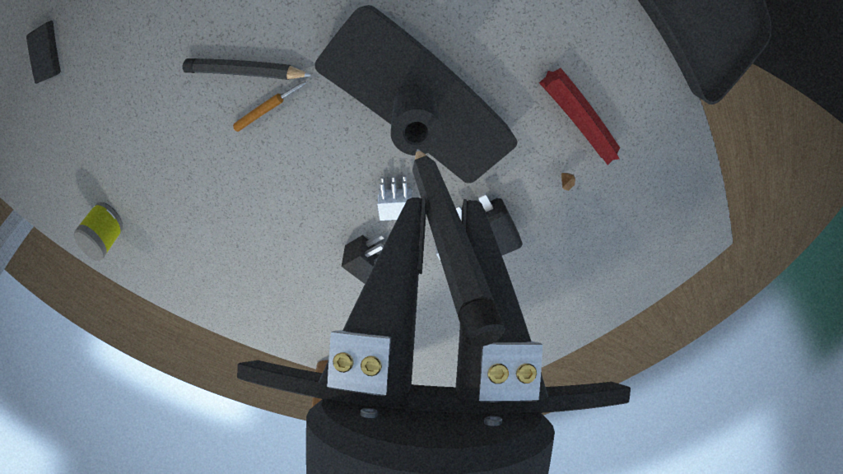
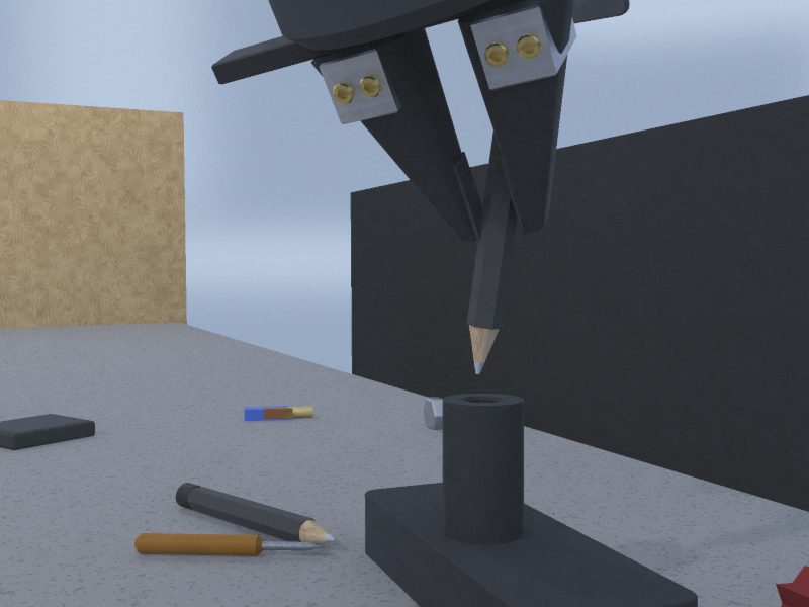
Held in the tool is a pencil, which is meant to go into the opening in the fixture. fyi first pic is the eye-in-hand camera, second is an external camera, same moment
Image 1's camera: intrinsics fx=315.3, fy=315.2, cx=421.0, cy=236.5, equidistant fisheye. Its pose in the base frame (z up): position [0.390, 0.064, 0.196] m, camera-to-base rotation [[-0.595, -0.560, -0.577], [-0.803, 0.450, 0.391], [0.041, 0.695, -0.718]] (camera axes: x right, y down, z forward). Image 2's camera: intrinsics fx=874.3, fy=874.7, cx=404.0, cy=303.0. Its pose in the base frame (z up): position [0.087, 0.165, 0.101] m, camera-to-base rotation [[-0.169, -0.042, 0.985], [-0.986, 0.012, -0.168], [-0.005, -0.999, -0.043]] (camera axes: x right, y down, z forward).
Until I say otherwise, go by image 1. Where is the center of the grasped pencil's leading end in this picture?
(417, 150)

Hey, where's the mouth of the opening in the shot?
(416, 133)

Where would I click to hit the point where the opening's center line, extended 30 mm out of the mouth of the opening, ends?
(418, 166)

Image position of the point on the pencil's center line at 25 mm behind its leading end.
(429, 180)

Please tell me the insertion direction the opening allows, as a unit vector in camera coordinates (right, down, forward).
[-0.04, -0.70, 0.72]

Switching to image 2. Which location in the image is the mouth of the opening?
(482, 399)

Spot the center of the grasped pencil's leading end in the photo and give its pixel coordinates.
(477, 374)

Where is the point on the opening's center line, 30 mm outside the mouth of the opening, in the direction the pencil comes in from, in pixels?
(482, 298)

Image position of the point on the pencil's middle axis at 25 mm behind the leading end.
(489, 289)

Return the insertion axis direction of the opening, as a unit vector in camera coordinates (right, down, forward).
[0.00, 1.00, 0.04]

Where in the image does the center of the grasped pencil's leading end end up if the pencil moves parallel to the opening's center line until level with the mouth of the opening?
(477, 401)

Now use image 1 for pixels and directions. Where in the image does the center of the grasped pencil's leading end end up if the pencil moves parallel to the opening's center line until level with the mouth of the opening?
(417, 142)

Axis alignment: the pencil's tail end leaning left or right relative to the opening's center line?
Right

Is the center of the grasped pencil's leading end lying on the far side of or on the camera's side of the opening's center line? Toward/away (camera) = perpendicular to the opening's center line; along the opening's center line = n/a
Far side

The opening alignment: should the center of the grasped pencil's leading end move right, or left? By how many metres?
0.000 m
